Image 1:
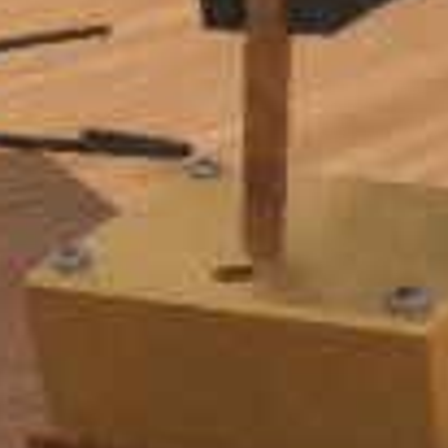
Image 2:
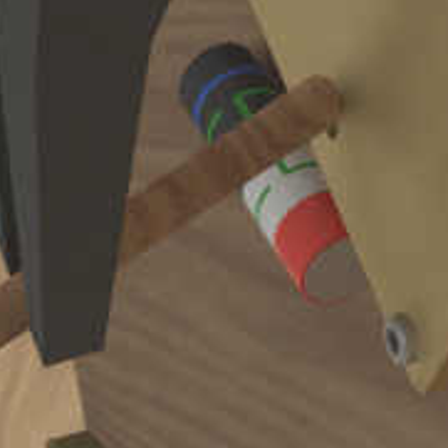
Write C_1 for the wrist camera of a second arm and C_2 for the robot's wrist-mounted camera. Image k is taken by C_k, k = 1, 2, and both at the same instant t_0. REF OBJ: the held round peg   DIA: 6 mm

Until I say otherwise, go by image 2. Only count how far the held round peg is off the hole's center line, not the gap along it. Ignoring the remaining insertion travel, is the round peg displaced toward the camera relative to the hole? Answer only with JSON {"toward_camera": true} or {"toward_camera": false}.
{"toward_camera": true}
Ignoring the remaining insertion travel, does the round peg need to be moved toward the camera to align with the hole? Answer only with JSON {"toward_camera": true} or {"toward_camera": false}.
{"toward_camera": false}
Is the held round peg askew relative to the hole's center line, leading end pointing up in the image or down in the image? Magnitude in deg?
up, 17.5°
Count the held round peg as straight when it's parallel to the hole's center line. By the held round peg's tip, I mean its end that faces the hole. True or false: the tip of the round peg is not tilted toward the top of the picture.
False
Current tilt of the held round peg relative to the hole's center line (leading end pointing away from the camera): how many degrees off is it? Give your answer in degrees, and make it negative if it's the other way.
-1.1
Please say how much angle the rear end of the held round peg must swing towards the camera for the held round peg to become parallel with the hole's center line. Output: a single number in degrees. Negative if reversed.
1.1
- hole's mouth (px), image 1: [236, 272]
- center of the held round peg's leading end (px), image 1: [263, 251]
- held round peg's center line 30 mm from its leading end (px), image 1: [267, 67]
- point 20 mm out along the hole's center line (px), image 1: [215, 134]
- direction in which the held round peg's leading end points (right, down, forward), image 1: [-0.12, 0.68, 0.72]
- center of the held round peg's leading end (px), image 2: [333, 93]
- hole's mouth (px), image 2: [326, 112]
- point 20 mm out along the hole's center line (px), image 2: [168, 156]
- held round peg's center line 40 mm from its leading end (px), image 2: [45, 286]
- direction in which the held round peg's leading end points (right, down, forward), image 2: [0.83, -0.56, 0.04]
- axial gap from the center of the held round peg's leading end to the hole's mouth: 0.8 mm
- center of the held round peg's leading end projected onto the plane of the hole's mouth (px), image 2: [339, 91]
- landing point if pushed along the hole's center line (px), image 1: [263, 257]
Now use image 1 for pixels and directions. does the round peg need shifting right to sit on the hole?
no
